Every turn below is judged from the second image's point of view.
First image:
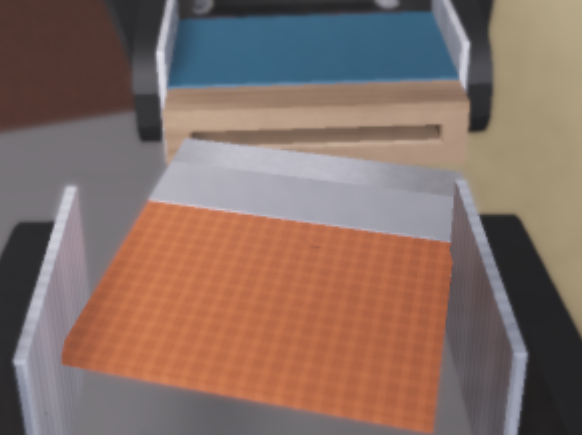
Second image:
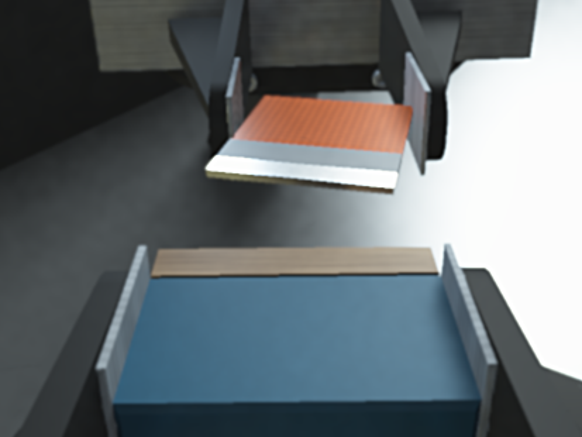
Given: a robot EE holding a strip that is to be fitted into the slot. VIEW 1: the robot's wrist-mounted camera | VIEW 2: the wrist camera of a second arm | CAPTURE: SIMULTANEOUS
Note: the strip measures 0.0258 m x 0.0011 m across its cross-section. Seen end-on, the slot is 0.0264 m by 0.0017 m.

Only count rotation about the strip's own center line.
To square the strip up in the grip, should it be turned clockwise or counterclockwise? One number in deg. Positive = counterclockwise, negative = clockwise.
0
